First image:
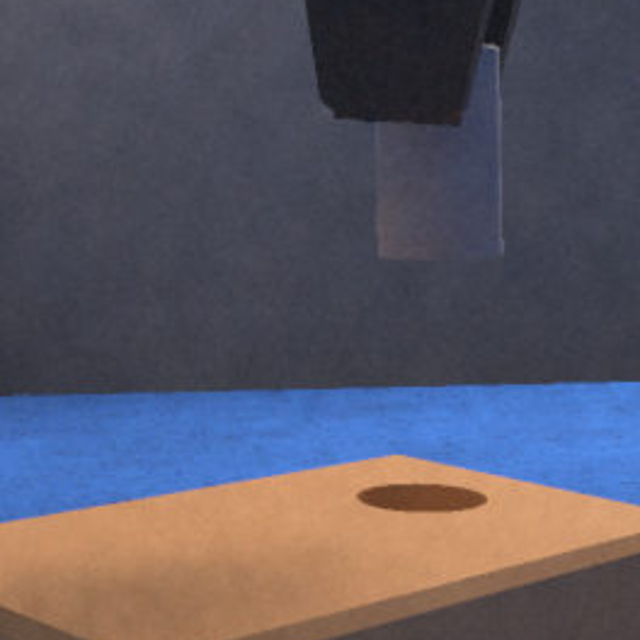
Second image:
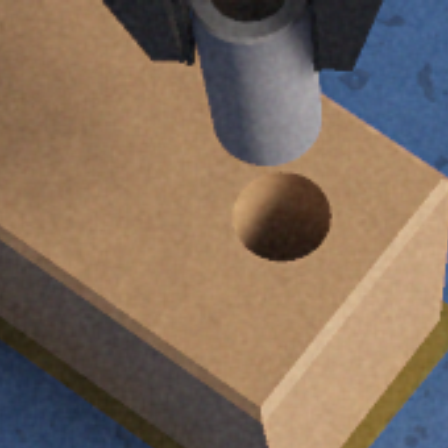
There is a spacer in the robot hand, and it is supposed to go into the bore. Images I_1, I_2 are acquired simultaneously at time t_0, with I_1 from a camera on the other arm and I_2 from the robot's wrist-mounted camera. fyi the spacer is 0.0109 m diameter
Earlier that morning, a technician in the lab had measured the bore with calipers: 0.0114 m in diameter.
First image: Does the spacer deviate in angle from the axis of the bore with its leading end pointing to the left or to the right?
right
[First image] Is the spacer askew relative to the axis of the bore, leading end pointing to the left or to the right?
right
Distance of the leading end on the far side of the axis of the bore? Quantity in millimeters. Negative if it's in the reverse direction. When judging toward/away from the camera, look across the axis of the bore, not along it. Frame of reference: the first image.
-0.1
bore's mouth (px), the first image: [421, 497]
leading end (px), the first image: [440, 254]
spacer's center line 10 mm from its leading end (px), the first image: [438, 139]
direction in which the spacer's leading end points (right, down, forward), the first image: [0.02, 1.00, -0.03]
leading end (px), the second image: [267, 118]
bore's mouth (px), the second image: [282, 216]
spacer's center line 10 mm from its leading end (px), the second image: [257, 50]
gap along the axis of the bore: 21.0 mm
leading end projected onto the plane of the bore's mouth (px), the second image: [282, 225]
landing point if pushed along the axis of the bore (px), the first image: [434, 498]
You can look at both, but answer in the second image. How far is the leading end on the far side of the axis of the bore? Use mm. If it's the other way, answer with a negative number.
-1.1
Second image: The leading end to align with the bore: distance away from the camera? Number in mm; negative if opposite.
1.1
